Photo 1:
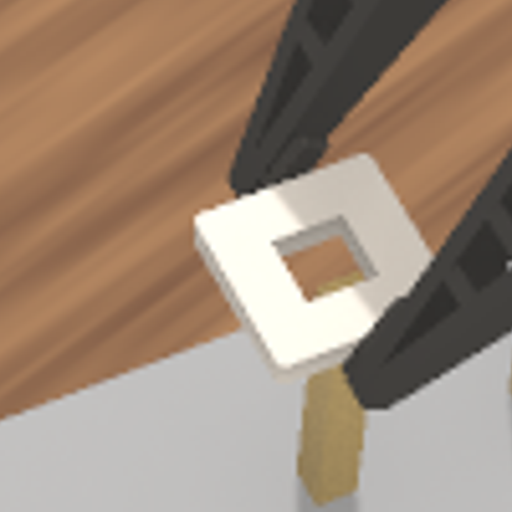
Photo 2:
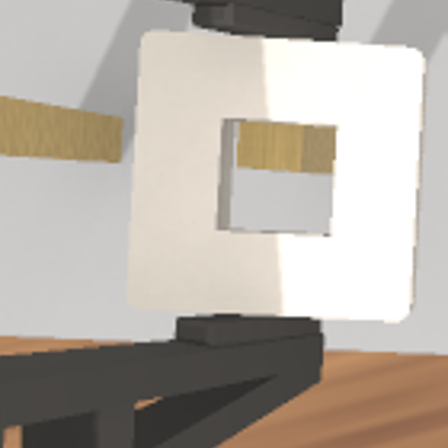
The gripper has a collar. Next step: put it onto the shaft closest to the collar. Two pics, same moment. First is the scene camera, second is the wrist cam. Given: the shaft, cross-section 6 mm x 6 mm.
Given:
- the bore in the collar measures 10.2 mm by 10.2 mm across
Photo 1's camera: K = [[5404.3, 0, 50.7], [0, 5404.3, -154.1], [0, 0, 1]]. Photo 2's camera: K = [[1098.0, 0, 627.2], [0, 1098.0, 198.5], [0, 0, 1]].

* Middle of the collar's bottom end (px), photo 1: [322, 278]
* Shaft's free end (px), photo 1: [348, 296]
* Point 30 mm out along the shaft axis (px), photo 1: [365, 158]
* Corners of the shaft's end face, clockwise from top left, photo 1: [316, 286], [359, 270], [380, 306], [338, 322]
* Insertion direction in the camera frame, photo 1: [-0.03, 0.63, 0.78]
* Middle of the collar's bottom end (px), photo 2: [287, 177]
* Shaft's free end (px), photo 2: [270, 137]
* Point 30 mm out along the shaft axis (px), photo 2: [168, 116]
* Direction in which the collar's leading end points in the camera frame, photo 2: [-0.09, -0.01, 1.00]
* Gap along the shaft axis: 0.1 mm
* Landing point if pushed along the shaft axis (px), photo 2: [287, 177]
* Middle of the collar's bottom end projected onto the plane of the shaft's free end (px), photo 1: [322, 279]
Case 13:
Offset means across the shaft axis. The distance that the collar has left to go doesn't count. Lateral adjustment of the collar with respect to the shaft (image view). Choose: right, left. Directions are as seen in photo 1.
Right
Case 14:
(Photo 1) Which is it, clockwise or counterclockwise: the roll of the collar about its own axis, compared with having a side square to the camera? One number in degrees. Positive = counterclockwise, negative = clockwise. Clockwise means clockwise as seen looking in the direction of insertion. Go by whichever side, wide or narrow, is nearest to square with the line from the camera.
32.1
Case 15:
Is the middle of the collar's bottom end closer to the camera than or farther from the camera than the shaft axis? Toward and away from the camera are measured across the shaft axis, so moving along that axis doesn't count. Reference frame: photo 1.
Farther
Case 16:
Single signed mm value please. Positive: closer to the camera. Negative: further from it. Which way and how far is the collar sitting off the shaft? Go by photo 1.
-2.2
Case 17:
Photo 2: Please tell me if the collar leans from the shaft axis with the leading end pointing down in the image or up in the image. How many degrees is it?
0.0 degrees
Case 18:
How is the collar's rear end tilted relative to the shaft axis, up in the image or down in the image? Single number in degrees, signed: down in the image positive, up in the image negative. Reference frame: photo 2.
0.0
